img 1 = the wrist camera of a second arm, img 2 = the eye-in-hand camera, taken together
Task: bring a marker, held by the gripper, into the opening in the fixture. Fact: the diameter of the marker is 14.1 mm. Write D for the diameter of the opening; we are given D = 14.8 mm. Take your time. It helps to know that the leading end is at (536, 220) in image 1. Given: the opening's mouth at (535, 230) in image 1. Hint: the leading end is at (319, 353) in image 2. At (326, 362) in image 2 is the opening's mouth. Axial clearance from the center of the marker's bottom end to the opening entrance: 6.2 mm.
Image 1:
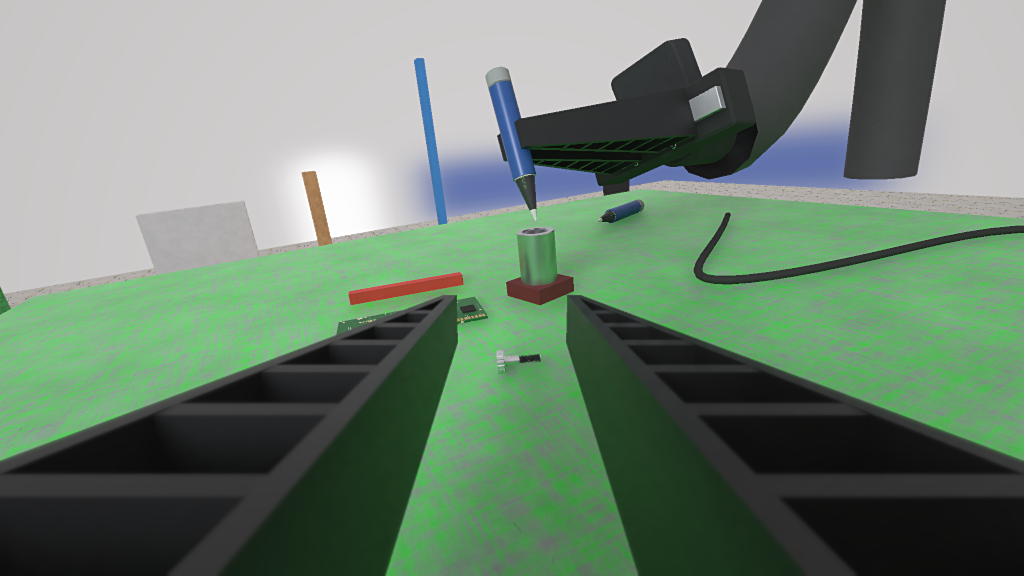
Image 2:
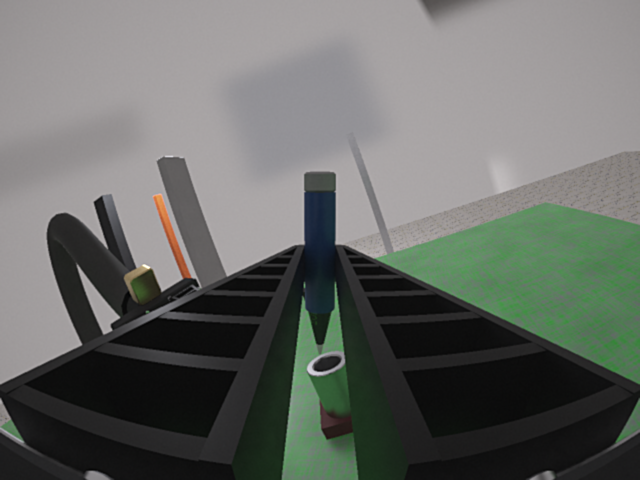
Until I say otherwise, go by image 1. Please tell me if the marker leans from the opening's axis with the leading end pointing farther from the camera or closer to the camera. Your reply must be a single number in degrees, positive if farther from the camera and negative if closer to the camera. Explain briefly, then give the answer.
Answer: If it were straight, the marker would be seen about 80° from end-on
It's seen about 97° from end-on
Its rear end leans 97 - 80 = 17° farther from the camera, so its leading end points closer to the camera
Answer: -17
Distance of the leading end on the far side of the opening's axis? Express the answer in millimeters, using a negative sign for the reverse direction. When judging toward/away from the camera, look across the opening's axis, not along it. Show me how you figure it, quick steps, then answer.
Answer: Image 1: leading end at (536, 220), opening at (535, 230)
Image 2: leading end at (319, 353), opening at (326, 362)
Let g be the gap along the axis, d the offset away from image 1's camera, and s the offset to the right in image 1
s ≈ 0.9 mm
In image 1 it looks 5.8 mm out along the axis: 0.98 g + 0.2 d = 5.8
In image 2 it looks -1.5 mm across the axis (right is positive): 0.63 d - 0.77 s = -1.5
Solving: g = 6.2 mm, d = -1.3 mm
Answer: -1.3
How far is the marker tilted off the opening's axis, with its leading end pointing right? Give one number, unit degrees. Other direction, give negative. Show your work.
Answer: Leading end at (536, 220)
50 mm back along its center line: (513, 137)
If it were straight, that would be at (528, 130)
The difference has a component of 15.8 px left
At about 1.78 px/mm, that's 15.8 / 1.78 = 8.9 mm
Its rear end leans asin(8.9 / 50) = 10° that way, so its leading end points right
Answer: 10
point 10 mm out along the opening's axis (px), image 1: (534, 213)
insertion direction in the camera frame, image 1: [0.10, 0.94, 0.31]
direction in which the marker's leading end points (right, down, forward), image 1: [0.26, 0.97, 0.01]
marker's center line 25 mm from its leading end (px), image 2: (319, 309)
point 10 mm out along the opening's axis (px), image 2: (320, 346)
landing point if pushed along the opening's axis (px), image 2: (324, 363)
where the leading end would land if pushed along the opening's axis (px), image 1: (536, 231)
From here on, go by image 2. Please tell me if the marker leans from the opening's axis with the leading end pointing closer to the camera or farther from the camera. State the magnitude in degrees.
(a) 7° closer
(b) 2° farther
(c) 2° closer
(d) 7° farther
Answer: d
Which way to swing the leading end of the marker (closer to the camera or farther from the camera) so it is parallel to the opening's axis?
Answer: closer
